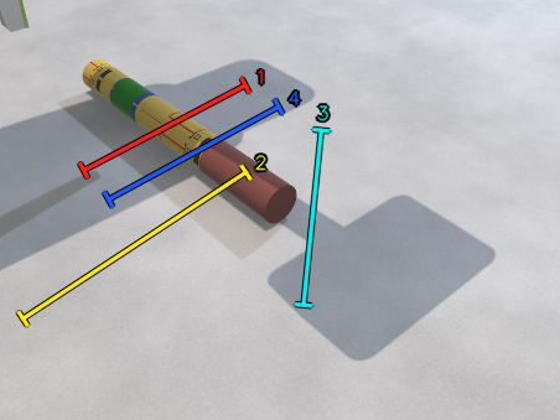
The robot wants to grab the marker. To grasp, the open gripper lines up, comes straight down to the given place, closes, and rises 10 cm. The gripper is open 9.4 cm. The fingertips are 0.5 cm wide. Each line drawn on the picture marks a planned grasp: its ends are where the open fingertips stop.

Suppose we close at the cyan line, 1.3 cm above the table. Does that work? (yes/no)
no
